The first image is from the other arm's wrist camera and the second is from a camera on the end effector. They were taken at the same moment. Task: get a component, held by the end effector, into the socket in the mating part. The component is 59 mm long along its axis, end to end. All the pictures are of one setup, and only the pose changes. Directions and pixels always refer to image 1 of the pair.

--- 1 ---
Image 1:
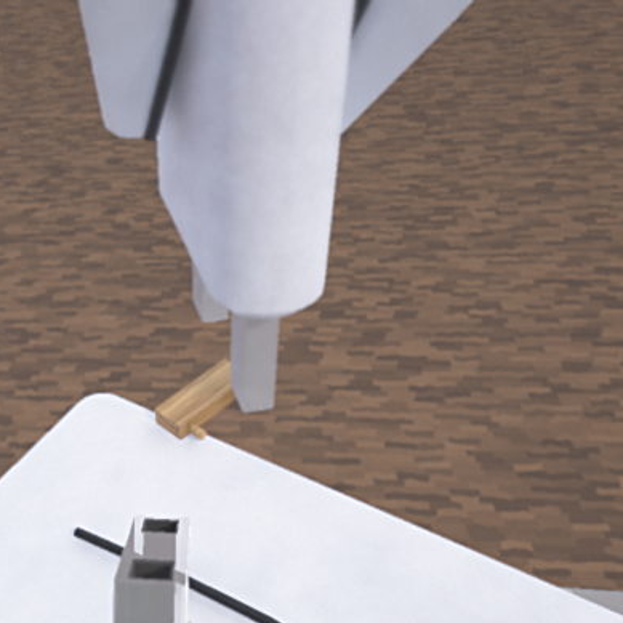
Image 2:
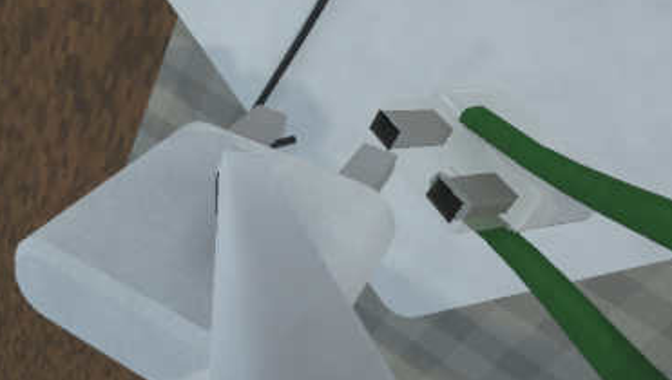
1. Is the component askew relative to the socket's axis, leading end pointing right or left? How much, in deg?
2° right
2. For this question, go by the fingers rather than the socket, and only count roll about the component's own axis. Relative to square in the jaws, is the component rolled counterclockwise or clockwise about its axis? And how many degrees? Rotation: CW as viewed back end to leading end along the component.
3° counterclockwise
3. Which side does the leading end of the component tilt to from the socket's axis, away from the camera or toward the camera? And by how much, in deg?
33° away
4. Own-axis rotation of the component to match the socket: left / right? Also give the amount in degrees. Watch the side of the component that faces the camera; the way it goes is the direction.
14° left
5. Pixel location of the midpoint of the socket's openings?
(156, 545)

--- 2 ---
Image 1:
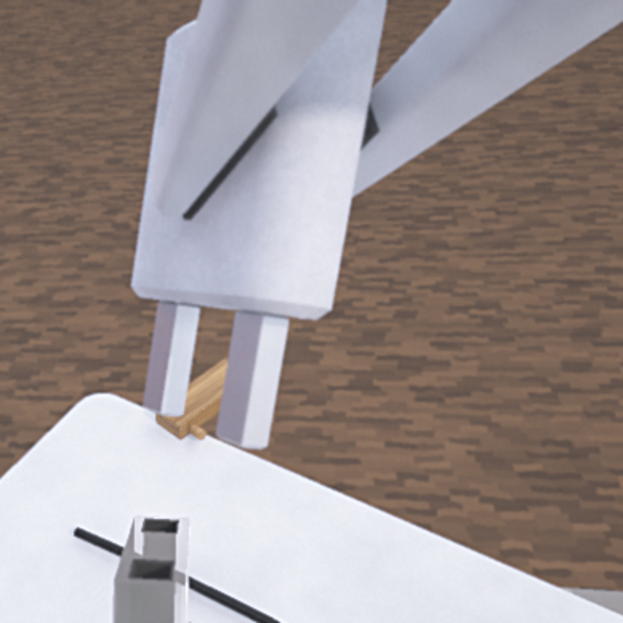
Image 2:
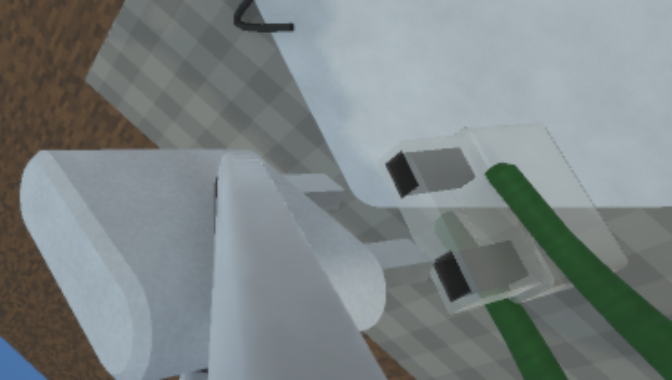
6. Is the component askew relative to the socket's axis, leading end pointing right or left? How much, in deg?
7° left
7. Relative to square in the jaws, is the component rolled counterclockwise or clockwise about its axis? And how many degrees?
0°
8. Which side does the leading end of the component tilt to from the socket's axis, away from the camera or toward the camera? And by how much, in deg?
0°
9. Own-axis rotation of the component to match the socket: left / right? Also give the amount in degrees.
32° left
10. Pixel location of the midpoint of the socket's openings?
(156, 545)

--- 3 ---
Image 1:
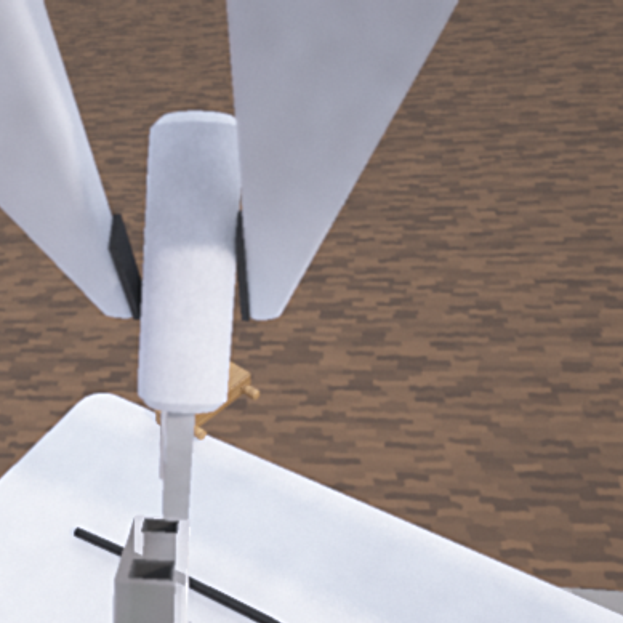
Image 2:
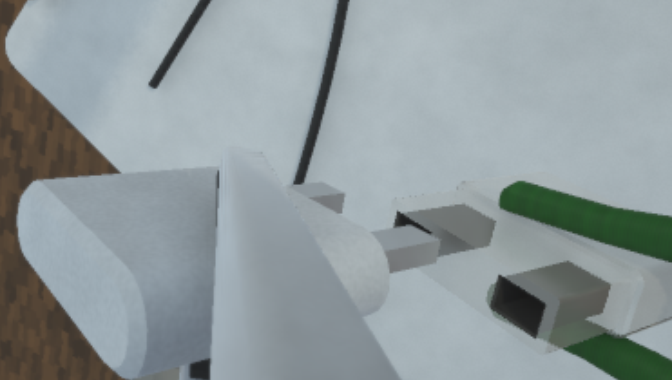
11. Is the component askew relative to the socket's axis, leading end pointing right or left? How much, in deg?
2° left
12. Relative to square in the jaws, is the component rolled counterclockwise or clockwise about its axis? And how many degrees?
11° counterclockwise
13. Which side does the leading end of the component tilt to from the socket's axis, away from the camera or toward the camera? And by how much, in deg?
3° away
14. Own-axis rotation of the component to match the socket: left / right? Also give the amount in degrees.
5° left
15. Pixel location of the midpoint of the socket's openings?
(156, 545)

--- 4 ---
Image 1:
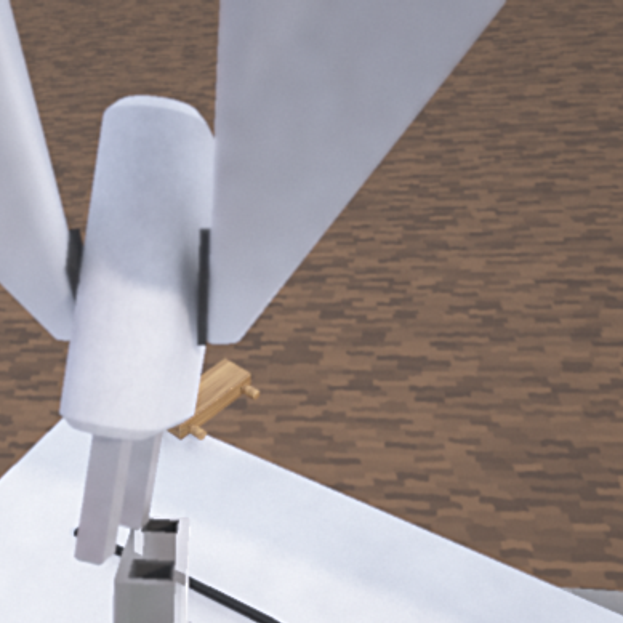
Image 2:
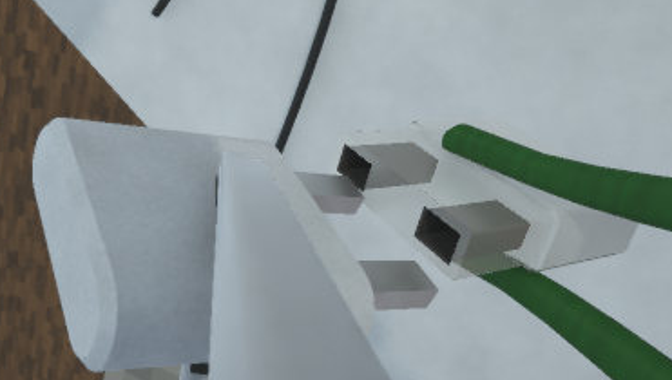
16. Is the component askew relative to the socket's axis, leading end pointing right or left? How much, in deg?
8° left
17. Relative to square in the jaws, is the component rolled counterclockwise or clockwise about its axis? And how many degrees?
9° clockwise
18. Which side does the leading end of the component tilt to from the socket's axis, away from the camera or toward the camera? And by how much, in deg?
2° toward
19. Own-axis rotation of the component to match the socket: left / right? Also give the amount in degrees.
9° right
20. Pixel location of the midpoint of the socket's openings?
(156, 545)

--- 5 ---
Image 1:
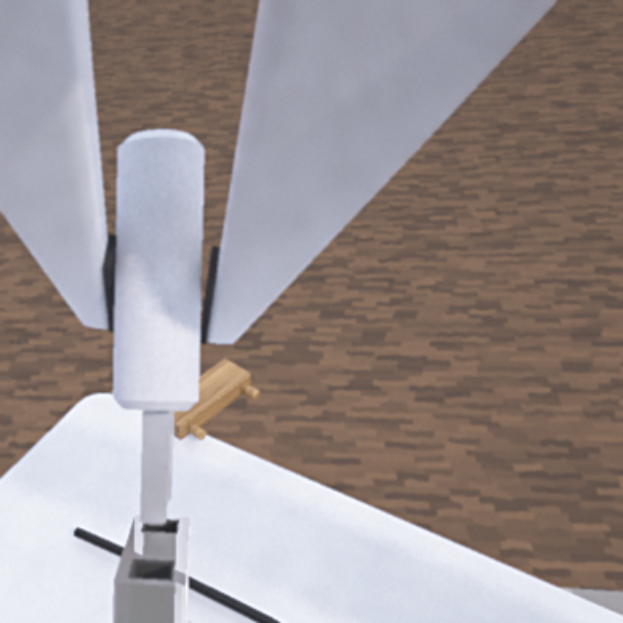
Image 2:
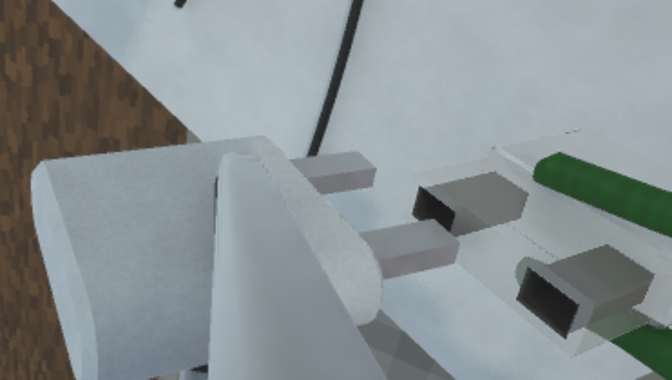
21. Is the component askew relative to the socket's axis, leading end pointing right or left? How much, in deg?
0°
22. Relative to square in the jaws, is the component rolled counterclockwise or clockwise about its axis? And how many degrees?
1° clockwise
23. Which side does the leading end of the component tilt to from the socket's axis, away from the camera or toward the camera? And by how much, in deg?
5° toward
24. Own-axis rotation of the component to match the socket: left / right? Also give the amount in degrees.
0°
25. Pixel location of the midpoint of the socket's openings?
(156, 545)
